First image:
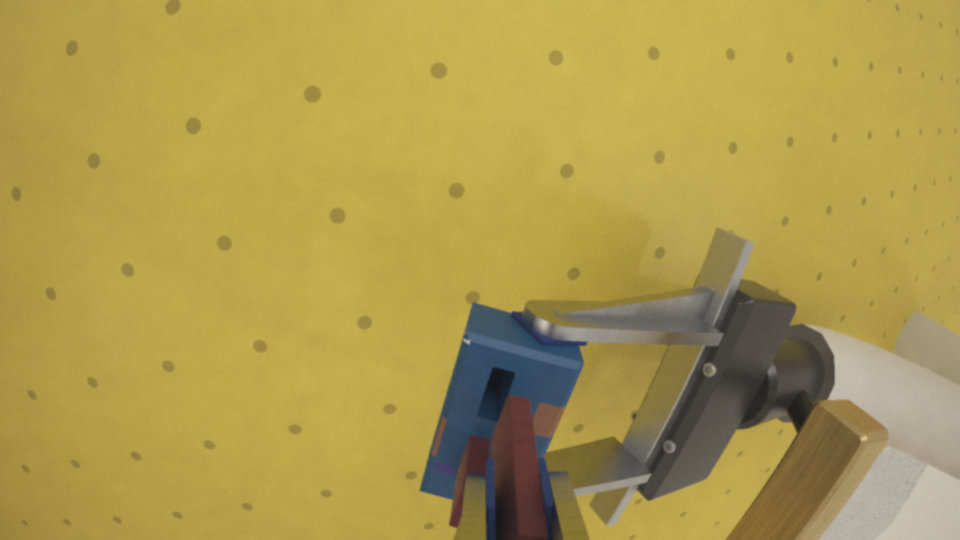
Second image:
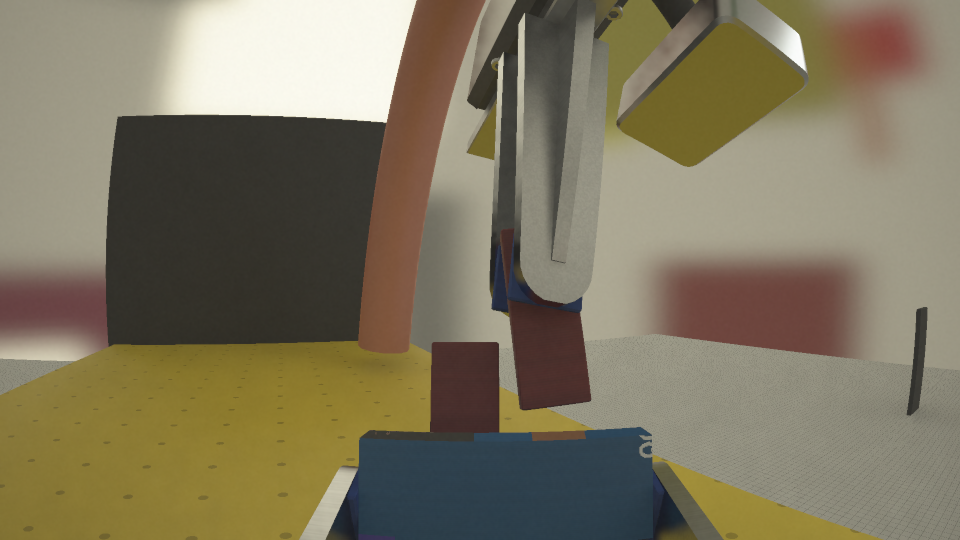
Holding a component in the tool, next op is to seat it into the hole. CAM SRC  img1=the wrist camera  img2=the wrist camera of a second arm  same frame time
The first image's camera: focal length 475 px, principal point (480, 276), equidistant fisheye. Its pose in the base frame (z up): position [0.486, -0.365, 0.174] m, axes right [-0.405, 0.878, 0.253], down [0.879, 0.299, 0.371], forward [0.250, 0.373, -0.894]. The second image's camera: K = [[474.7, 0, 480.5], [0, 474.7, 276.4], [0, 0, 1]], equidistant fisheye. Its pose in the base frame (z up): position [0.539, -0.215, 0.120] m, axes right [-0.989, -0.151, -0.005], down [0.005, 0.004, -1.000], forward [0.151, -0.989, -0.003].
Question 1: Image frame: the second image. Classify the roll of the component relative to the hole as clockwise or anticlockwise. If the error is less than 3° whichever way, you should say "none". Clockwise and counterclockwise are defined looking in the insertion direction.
none
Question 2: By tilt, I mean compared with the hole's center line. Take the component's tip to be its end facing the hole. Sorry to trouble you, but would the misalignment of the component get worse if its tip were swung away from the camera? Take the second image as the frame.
Yes
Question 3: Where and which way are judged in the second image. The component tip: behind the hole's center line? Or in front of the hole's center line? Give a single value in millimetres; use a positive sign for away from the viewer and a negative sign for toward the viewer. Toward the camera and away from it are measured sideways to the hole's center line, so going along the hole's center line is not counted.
-5
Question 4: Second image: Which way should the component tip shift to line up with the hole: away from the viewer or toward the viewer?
away
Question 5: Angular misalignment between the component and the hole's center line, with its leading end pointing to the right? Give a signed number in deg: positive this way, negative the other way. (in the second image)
5
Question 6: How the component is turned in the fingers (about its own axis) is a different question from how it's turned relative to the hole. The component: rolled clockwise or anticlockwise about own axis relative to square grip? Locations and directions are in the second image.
clockwise
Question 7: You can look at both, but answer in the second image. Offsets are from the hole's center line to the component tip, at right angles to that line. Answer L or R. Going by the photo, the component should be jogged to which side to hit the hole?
R
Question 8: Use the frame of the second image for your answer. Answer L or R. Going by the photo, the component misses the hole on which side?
L
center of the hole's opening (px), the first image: (495, 395)
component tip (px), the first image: (510, 419)
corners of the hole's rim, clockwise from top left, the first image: (492, 366), (516, 372), (498, 422), (476, 416)
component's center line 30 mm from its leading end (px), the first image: (518, 523)
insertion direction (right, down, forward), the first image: [0.06, -0.29, 0.95]
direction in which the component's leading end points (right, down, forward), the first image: [0.00, -0.41, 0.91]
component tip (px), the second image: (555, 405)
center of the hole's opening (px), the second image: (562, 431)
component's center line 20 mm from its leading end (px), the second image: (543, 310)
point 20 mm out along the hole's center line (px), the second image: (559, 339)
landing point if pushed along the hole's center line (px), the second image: (555, 431)
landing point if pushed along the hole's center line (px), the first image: (510, 406)
